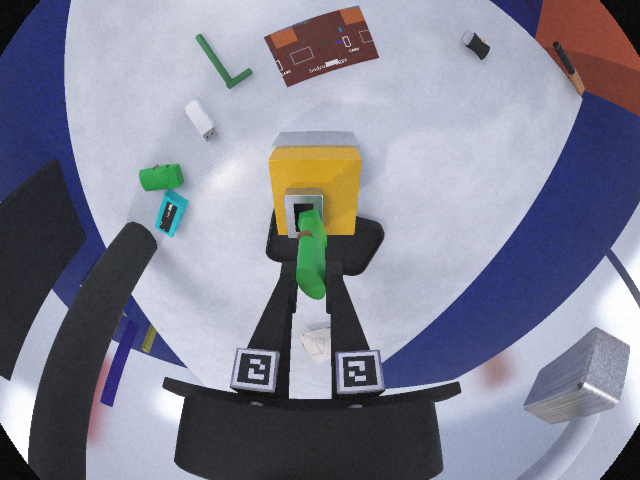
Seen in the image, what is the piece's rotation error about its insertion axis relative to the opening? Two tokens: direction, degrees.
anticlockwise 17
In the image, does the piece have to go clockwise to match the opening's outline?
Yes.
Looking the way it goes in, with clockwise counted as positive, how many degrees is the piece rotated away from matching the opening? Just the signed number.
-17
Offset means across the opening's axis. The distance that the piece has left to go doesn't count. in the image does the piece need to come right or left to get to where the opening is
left
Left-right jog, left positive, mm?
7.1 mm
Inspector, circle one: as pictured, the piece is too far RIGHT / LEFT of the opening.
Right
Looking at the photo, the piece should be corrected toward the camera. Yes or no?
Yes
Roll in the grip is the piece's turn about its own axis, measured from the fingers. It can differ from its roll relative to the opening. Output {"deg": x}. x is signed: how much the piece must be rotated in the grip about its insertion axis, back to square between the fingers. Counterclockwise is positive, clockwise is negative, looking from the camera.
{"deg": -17}
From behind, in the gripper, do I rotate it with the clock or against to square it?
with
